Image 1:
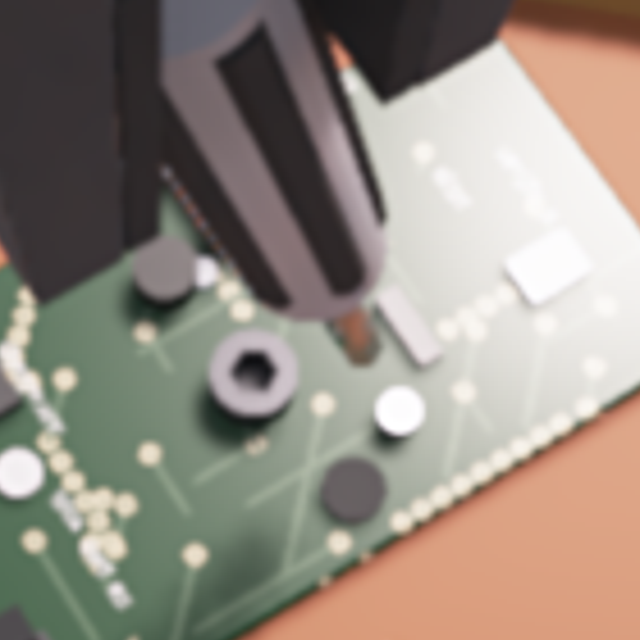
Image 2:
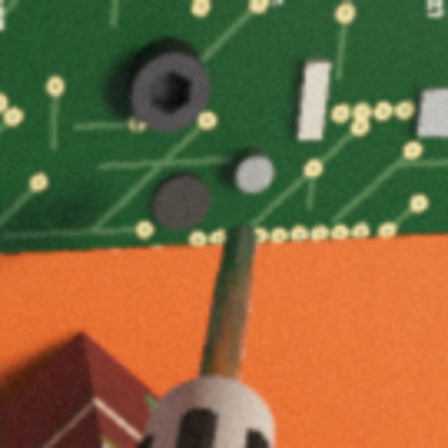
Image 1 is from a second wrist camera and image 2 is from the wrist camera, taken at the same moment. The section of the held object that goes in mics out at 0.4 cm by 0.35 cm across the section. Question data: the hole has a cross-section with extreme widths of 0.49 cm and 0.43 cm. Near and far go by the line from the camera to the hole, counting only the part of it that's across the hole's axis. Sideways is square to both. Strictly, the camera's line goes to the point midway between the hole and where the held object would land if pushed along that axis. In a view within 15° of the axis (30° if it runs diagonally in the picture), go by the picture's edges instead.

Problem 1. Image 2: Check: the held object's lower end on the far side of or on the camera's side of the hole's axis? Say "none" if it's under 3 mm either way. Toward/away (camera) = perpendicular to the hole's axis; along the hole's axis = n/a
Far side

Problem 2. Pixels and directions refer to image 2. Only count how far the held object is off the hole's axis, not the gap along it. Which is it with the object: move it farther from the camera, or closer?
Move it closer to the camera, 10.0 mm.

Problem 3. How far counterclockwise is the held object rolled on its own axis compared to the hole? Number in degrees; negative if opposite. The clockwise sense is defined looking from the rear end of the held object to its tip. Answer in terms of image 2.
0.0

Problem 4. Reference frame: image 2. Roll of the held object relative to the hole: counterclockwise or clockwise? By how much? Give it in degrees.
0.0°
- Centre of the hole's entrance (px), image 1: (254, 371)
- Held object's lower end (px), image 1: (362, 349)
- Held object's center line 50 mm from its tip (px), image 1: (299, 226)
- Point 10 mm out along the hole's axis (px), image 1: (257, 342)
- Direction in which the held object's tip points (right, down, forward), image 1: [0.16, 0.21, 0.96]
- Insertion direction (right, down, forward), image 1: [-0.01, 0.32, 0.95]
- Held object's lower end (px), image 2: (240, 240)
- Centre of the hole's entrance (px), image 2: (171, 93)
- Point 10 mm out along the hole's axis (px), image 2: (181, 123)
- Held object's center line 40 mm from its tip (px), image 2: (212, 417)
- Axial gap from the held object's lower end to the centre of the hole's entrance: 22.4 mm
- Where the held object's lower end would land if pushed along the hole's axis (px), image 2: (212, 164)
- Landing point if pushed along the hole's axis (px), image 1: (344, 413)
